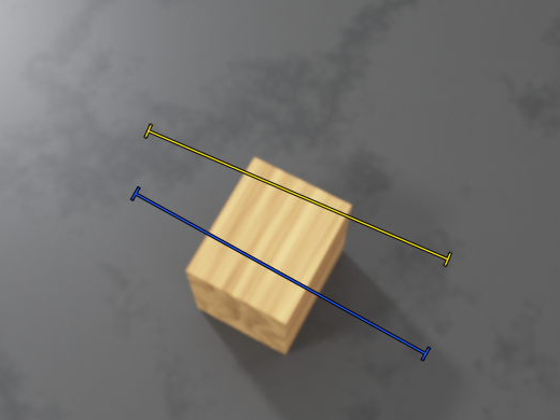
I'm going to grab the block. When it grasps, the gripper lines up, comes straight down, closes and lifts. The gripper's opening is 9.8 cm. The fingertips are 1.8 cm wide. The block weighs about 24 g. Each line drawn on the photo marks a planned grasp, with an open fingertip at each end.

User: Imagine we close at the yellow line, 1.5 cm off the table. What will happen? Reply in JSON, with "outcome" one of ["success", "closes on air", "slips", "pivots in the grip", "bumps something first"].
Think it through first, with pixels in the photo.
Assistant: Open fingertips: (148, 131) and (447, 259)
Way in: clear.
The fingers overlap it by 2.2 cm from their tips.
Width at the pads: 2.9 cm
Once gripped, the pads press on it head-on.
Weight: about 24 g
Center of mass: (270, 259), 1.8 cm horizontally from the middle of where it's gripped
The pads can hold that.
Answer: {"outcome": "success"}
